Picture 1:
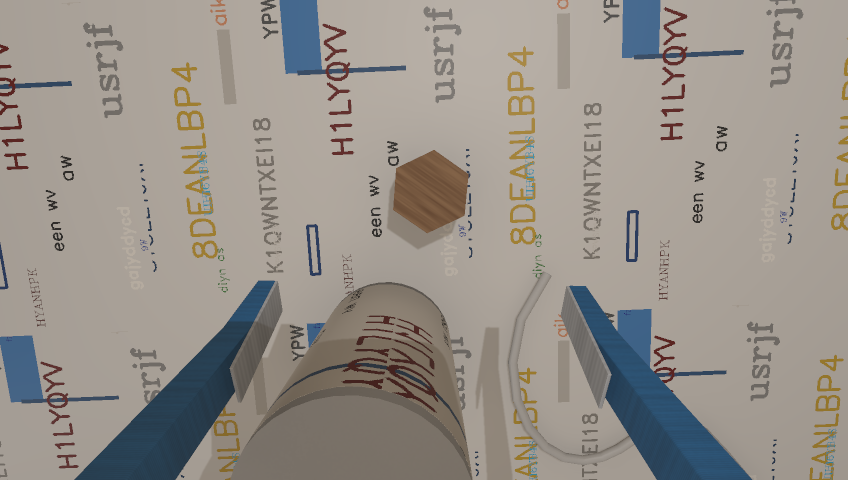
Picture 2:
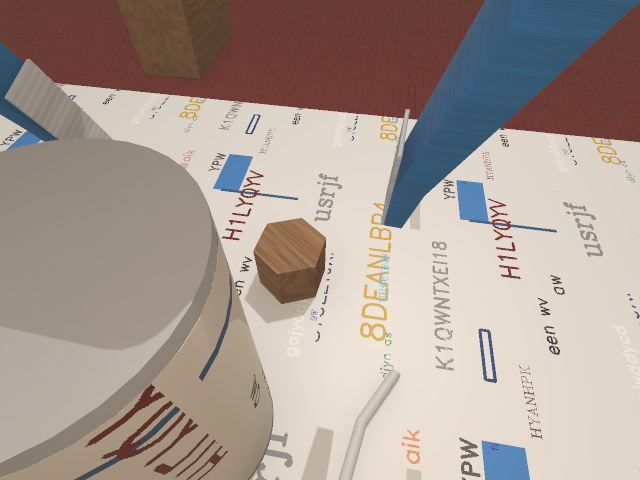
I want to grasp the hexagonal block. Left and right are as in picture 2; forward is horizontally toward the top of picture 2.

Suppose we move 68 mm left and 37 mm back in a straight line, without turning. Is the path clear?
No
